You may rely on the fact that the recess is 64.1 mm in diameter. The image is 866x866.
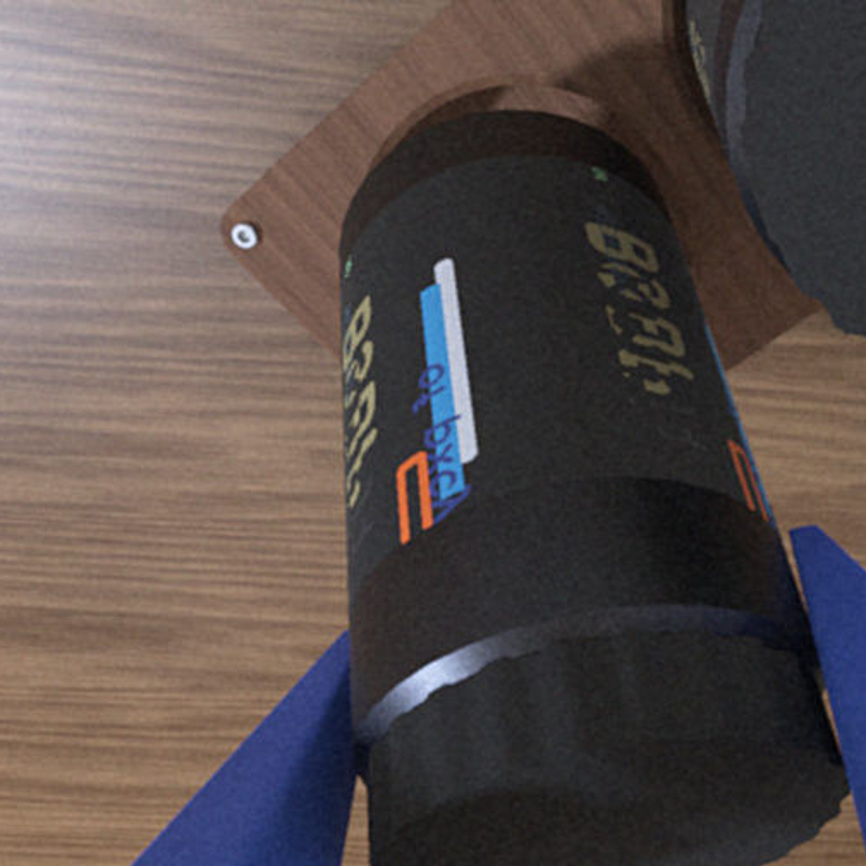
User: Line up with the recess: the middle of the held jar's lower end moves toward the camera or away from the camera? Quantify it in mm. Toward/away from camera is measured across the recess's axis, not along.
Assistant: Away, 6 mm
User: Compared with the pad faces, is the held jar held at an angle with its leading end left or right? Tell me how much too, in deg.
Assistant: Left, 5°
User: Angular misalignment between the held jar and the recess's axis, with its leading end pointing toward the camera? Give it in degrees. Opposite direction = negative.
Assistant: 16
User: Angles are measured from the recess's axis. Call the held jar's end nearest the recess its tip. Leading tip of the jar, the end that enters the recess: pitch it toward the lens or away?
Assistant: Away
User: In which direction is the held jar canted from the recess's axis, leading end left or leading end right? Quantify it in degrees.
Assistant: Left, 15°
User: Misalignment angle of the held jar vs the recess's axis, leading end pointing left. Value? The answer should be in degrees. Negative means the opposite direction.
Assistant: 15
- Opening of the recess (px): [529, 260]
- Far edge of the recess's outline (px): [496, 400]
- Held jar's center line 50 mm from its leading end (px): [547, 467]
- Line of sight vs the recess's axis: 20°
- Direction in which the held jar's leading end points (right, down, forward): [-0.19, -0.79, 0.58]
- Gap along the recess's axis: 17 mm
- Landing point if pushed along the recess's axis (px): [516, 225]
